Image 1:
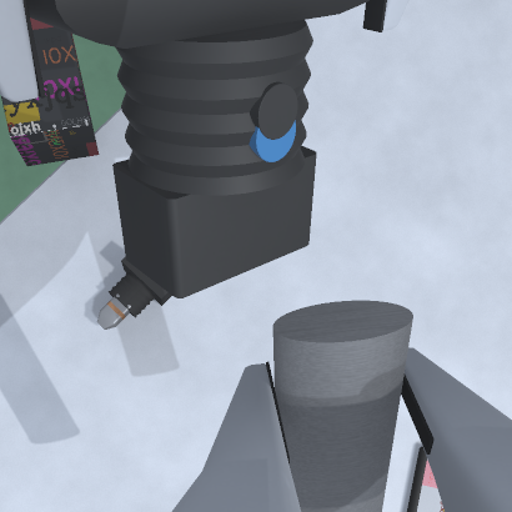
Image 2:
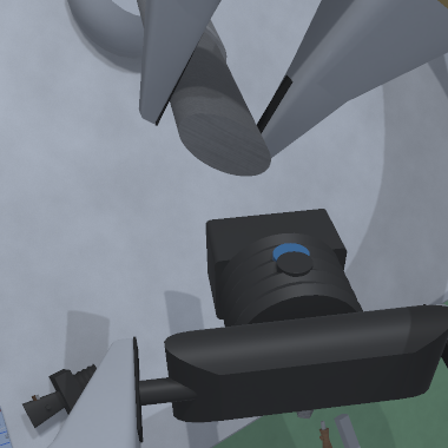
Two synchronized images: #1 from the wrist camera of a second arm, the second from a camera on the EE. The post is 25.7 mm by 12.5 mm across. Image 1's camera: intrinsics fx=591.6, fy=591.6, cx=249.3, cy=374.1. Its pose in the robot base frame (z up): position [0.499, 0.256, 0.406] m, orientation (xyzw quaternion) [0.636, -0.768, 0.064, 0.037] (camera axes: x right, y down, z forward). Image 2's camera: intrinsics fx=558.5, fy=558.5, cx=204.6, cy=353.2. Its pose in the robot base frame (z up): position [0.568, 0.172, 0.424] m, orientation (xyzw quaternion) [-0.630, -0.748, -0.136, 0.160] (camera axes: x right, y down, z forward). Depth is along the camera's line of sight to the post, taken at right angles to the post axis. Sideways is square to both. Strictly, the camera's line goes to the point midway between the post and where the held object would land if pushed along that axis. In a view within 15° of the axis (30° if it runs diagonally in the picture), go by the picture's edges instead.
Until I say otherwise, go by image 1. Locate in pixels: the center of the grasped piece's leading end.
[219, 252]
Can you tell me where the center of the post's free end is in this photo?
[343, 320]
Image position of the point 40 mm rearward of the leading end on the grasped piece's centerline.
[213, 7]
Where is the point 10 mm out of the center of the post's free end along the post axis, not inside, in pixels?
[346, 272]
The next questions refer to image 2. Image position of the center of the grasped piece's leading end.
[265, 243]
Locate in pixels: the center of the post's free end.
[226, 146]
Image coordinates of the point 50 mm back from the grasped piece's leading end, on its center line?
[313, 384]
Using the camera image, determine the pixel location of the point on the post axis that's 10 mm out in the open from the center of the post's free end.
[234, 167]
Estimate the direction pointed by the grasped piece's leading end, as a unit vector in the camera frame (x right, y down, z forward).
[-0.12, -0.71, 0.70]
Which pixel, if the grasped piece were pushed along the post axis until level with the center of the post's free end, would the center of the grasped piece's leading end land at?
[258, 226]
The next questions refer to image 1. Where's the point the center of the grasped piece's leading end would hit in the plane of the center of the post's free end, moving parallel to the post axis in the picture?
[222, 286]
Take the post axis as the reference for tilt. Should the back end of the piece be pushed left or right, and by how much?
Left, 3°
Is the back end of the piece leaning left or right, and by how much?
Right, 3°
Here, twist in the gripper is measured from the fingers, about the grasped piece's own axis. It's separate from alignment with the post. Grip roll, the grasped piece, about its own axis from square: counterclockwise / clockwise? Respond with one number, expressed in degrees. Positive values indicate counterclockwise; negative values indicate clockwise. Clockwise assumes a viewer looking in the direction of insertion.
0
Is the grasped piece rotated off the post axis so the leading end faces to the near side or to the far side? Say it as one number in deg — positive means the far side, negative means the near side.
0
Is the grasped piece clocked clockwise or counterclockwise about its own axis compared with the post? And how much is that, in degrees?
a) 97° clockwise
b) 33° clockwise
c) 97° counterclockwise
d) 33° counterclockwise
d
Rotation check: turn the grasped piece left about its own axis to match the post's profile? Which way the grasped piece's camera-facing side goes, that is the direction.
yes
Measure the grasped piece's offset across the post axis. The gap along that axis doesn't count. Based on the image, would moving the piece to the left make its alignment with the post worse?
Yes
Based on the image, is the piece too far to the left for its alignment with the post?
Yes
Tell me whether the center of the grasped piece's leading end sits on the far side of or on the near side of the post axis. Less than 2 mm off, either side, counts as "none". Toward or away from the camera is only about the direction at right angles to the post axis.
far side
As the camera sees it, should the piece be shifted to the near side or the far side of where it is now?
the near side
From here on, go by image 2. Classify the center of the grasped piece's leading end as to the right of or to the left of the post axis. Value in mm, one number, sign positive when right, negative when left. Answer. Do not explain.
0.3
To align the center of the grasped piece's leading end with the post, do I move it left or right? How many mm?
left, 0.3 mm
